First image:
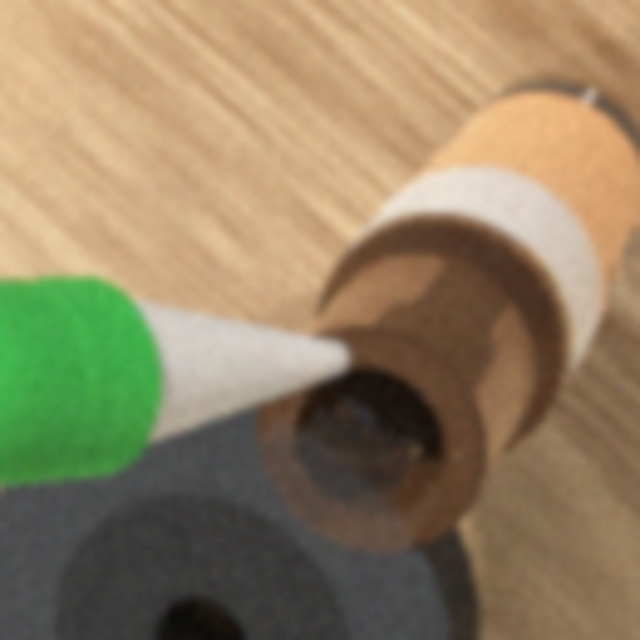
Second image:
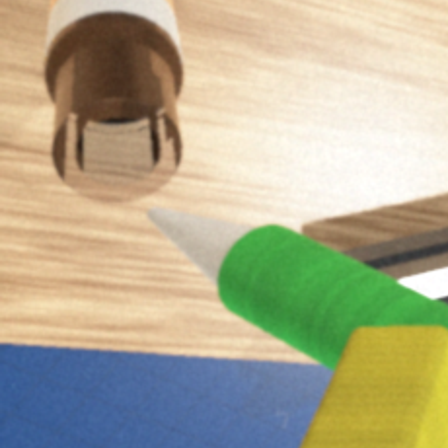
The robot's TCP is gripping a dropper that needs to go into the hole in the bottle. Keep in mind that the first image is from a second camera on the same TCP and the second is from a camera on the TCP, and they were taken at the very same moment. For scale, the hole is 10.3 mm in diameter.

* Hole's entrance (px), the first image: x=369, y=440
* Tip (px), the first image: x=335, y=357
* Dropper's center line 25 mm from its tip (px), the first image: x=72, y=375
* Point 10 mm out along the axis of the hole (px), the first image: x=340, y=481
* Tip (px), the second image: x=153, y=213
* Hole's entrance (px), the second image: x=118, y=152
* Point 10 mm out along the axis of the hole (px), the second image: x=120, y=185
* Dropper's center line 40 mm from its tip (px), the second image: x=349, y=316
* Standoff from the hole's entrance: 6.7 mm
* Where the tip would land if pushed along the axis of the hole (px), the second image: x=151, y=191
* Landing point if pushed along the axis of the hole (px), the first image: x=355, y=333

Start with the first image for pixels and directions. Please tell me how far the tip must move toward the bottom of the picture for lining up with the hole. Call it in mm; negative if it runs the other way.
7.3

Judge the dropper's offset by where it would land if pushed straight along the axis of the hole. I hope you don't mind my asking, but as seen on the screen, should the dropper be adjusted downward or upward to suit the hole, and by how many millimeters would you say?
Downward, 7.3 mm

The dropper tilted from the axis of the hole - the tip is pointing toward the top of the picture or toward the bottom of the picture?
Down

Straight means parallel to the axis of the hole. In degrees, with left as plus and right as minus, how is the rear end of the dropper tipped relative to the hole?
+28°

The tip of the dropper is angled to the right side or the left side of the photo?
It is angled to the right side.

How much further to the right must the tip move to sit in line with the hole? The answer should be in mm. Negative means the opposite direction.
1.0

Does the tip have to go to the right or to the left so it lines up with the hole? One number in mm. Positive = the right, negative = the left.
1.0
